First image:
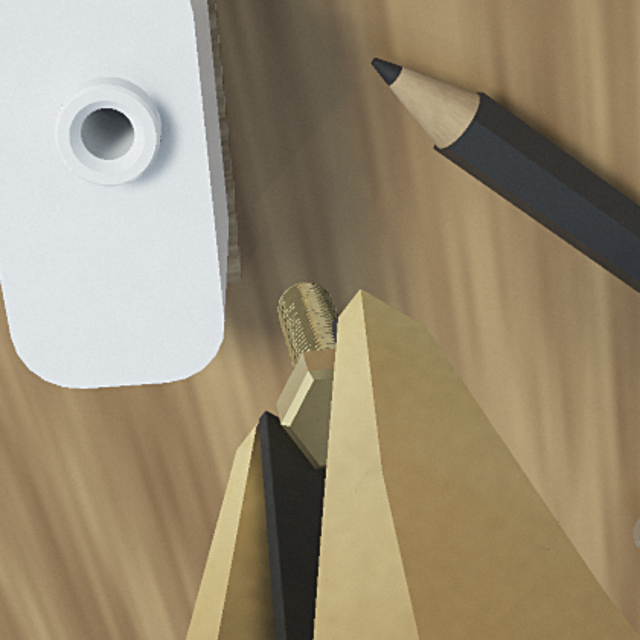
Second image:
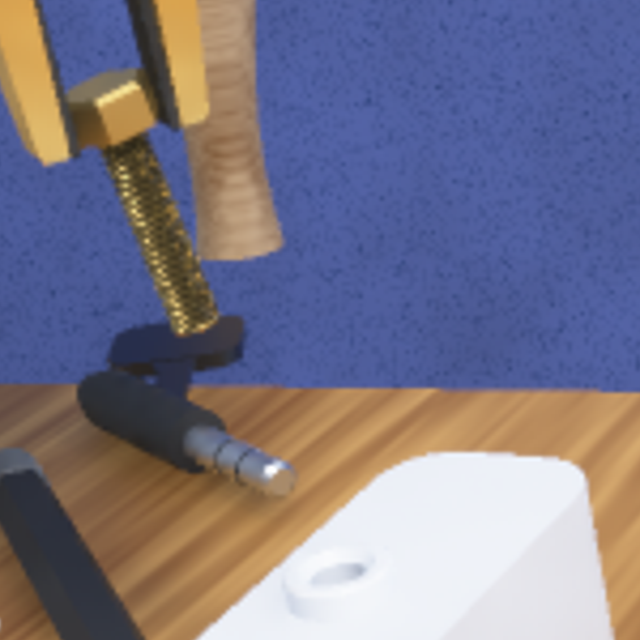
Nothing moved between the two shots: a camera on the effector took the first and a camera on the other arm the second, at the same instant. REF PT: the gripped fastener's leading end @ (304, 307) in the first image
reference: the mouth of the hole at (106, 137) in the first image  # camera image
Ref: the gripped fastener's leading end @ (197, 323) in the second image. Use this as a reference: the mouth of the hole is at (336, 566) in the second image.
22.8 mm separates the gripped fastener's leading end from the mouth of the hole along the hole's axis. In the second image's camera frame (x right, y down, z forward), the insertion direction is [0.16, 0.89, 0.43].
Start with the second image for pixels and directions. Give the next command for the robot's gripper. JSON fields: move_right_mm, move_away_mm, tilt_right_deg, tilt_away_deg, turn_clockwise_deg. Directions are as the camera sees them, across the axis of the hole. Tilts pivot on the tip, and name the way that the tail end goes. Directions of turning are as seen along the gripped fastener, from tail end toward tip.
{"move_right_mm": 8.9, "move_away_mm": -23.8, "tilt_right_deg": 8, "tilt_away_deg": 2, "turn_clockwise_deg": 0}
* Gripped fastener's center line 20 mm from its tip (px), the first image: (329, 377)
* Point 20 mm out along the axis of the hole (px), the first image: (88, 199)
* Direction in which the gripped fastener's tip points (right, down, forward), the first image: [-0.04, -0.39, 0.92]
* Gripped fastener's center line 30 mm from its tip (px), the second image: (100, 86)
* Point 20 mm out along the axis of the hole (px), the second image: (299, 404)
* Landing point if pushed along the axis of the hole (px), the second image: (239, 498)
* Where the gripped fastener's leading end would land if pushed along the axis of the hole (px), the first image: (299, 226)

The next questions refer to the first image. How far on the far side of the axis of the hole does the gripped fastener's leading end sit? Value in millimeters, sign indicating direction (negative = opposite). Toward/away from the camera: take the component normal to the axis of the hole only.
8.7

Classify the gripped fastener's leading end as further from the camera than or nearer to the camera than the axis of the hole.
Further
